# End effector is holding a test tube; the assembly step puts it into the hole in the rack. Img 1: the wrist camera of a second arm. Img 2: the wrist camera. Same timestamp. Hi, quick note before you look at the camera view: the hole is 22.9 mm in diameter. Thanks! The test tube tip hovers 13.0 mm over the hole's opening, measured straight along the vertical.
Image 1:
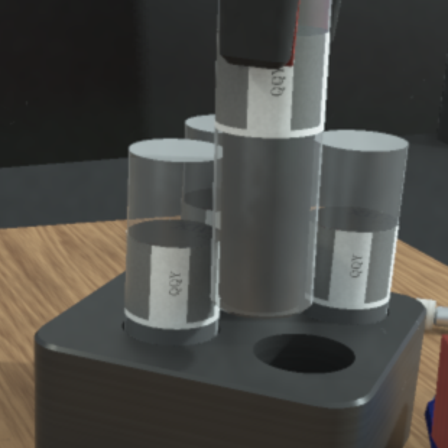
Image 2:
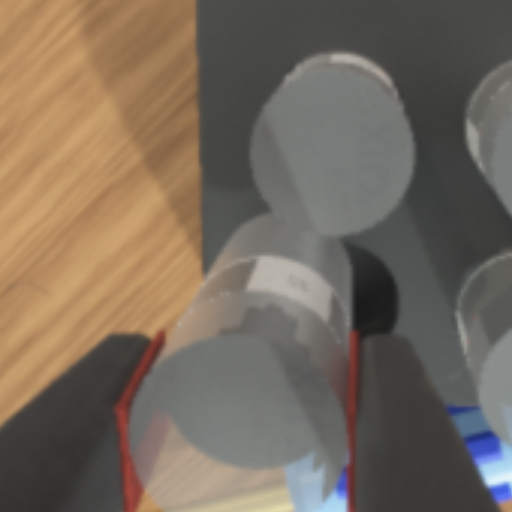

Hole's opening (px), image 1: [303, 352]
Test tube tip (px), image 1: [261, 303]
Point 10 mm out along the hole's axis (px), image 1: [307, 310]
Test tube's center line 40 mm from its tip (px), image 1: [269, 115]
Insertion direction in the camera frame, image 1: [-0.04, 0.91, 0.41]
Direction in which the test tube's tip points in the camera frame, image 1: [-0.01, 0.92, 0.40]
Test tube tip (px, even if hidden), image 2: [285, 276]
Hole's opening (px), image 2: [335, 304]
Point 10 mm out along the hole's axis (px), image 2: [334, 320]
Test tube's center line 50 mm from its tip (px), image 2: [259, 365]
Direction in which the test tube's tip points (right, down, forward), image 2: [0.01, -0.30, 0.95]
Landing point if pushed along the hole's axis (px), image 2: [290, 258]
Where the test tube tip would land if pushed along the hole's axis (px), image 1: [256, 358]
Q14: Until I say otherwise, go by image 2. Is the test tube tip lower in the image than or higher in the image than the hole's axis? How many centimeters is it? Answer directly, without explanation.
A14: Higher, 0.84 cm
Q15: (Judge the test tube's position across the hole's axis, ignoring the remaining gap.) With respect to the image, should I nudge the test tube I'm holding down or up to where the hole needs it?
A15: down
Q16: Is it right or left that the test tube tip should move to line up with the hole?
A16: Right
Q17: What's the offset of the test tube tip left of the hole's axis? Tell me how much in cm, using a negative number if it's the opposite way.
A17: 0.80
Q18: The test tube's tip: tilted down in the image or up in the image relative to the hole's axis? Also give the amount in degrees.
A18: Down, 2 degrees
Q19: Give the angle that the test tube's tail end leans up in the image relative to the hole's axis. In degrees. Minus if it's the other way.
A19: 2
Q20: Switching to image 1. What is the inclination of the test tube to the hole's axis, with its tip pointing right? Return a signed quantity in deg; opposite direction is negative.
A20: 2
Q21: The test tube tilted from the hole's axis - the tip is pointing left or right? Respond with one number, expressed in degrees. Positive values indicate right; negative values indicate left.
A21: 2
